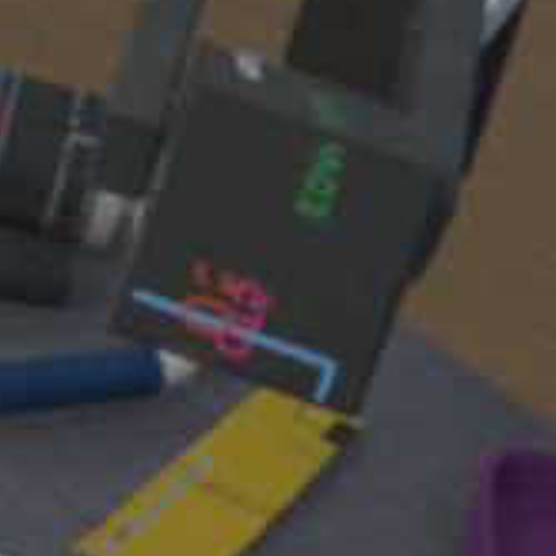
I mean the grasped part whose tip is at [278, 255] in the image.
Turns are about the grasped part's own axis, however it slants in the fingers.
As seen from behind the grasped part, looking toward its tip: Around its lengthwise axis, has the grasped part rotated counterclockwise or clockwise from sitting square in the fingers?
Counterclockwise

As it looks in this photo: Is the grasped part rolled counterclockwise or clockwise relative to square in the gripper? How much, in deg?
4° clockwise
